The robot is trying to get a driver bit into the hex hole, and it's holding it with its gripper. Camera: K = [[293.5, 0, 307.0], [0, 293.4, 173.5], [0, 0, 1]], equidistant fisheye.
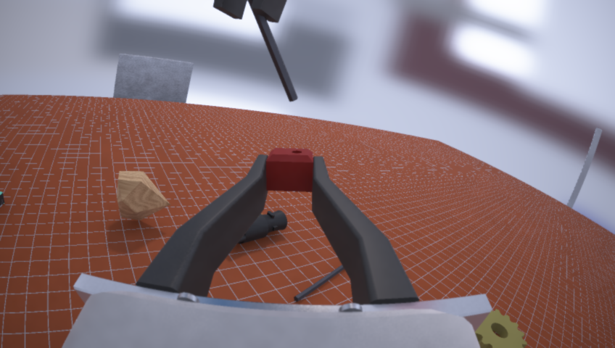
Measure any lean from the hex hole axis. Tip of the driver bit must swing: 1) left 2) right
1
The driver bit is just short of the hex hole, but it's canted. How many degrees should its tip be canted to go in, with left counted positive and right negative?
+22°
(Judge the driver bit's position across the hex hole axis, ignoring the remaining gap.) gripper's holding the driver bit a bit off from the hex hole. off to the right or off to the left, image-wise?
to the left
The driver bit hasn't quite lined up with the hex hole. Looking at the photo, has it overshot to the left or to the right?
It has overshot to the left.
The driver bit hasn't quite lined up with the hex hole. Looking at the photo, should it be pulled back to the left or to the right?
It should be pulled back to the right.
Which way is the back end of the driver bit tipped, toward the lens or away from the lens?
Toward the lens
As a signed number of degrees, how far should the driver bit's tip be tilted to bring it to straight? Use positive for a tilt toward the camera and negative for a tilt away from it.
+10°
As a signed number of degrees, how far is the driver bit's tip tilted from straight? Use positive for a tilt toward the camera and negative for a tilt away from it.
-10°
